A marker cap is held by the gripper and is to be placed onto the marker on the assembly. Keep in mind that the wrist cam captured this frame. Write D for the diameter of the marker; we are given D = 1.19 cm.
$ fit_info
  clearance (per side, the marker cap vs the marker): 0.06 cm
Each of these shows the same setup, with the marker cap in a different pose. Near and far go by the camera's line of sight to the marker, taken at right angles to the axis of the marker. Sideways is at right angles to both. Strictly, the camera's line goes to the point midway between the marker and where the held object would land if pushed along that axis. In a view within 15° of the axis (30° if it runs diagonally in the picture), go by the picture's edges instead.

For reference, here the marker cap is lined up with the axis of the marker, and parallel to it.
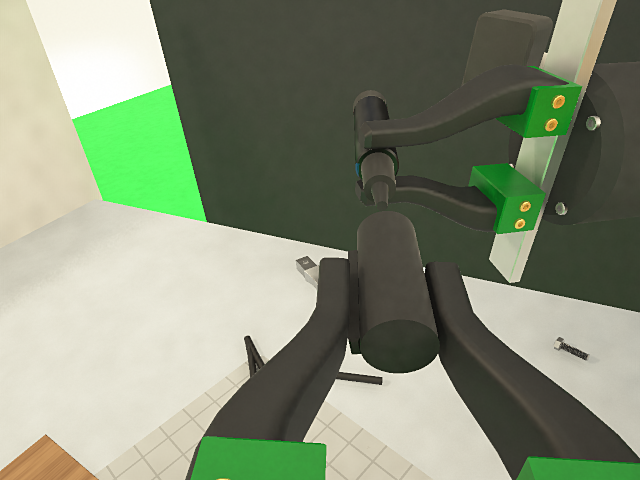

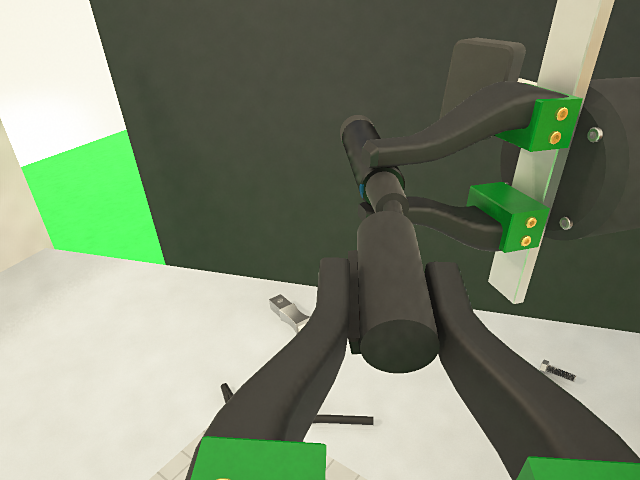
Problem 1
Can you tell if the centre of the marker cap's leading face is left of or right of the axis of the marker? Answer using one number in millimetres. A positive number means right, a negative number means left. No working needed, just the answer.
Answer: -4.8

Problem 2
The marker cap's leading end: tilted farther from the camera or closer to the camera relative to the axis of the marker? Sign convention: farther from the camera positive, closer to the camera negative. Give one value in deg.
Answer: -2.1

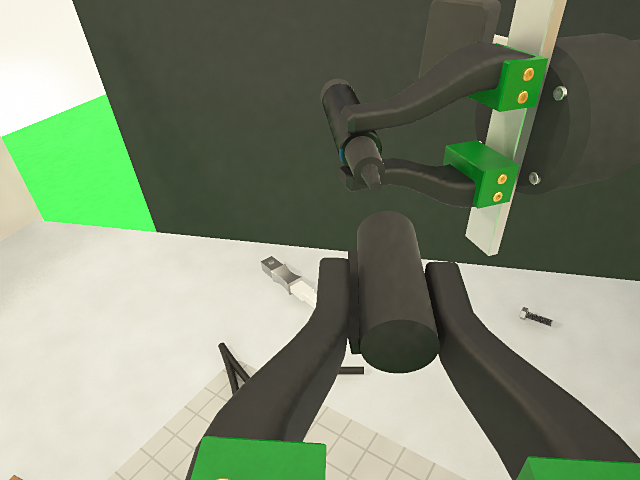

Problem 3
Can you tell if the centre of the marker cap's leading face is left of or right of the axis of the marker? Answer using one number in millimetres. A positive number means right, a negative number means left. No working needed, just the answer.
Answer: -2.7

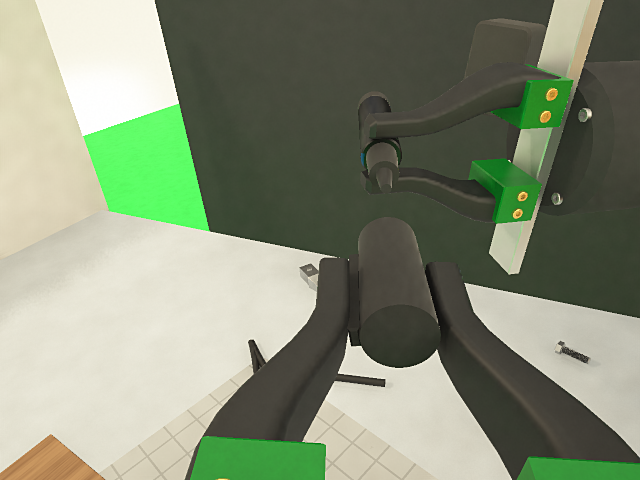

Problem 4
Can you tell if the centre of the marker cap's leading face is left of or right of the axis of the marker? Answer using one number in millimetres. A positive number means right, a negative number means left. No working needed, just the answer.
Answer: -2.2

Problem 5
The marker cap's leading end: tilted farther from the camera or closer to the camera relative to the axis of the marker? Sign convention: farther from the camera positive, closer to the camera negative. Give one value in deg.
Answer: 5.0

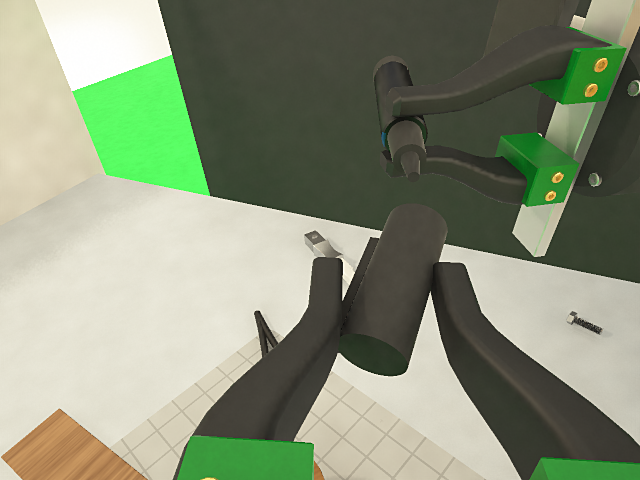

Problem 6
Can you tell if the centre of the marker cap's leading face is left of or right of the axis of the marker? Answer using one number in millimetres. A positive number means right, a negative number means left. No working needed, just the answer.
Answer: -1.8

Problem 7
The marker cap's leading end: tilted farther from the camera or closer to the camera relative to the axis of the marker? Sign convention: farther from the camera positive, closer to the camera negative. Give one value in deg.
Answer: -4.8

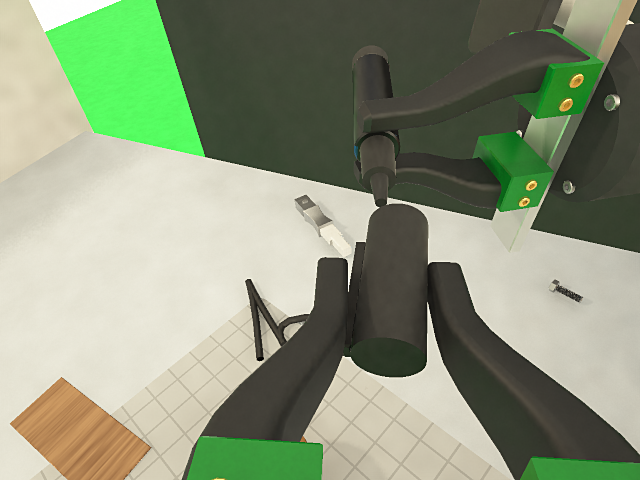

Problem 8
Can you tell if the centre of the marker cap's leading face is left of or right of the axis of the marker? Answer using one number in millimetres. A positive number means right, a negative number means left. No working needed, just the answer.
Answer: 4.2

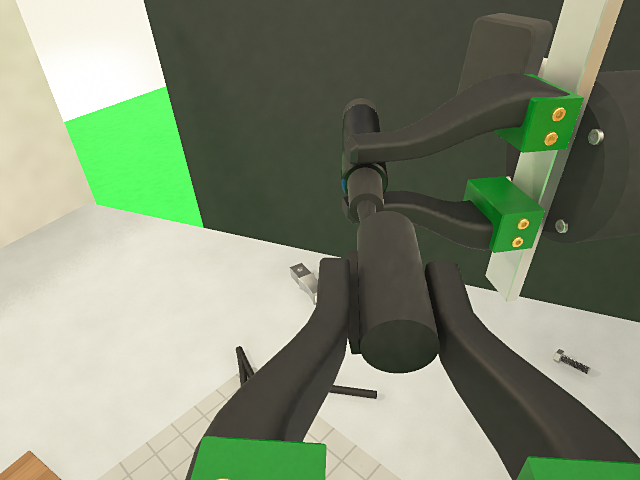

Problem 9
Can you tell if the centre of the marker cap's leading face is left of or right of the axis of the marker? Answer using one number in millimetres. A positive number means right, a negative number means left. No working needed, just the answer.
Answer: 4.9

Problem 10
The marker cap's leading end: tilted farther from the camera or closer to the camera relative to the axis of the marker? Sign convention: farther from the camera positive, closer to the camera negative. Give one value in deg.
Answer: 0.0

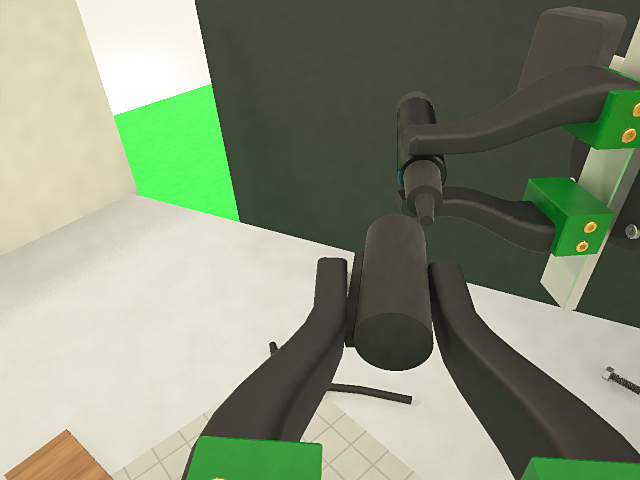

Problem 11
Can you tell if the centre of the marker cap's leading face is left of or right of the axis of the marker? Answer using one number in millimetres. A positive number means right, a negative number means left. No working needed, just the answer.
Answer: -8.9

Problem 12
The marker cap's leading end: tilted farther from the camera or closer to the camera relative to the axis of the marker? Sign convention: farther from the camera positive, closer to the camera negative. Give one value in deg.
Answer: 2.9
